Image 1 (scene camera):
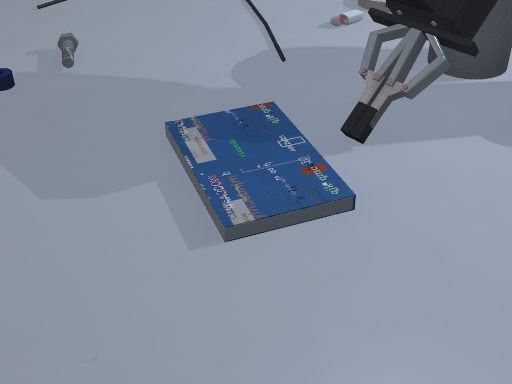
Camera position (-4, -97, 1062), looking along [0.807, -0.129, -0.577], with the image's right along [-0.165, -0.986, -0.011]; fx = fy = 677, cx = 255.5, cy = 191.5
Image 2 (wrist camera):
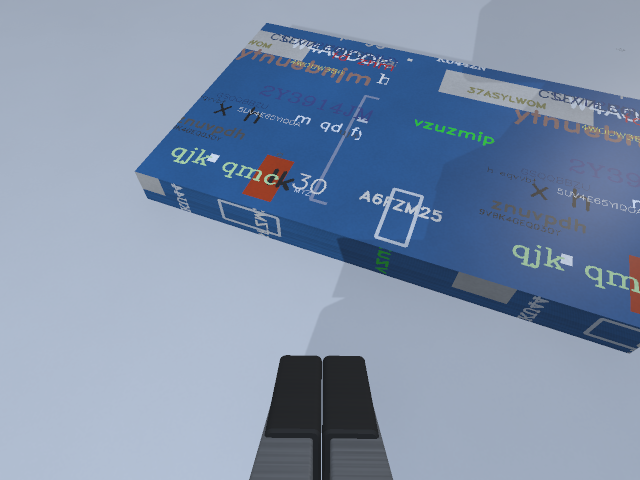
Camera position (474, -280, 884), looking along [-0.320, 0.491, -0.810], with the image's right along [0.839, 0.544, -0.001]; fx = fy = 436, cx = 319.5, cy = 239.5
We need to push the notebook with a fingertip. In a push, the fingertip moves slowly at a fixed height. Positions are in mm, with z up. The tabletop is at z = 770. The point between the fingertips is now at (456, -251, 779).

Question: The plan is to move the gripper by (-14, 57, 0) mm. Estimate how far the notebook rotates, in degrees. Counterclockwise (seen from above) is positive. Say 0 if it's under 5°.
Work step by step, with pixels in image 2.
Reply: The push goes from (322, 377) to (382, 203).
In image 2, it goes mostly up.
The center of mass is at (403, 147). Projected to the push's height, it's at (404, 143).
The push's line passes through the center of mass.
Pushing up, through the center of mass, slides it with almost no turn.
Answer: 0

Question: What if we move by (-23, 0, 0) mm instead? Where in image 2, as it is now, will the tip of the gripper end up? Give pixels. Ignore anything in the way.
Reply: (246, 329)

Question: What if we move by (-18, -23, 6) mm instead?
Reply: (197, 411)
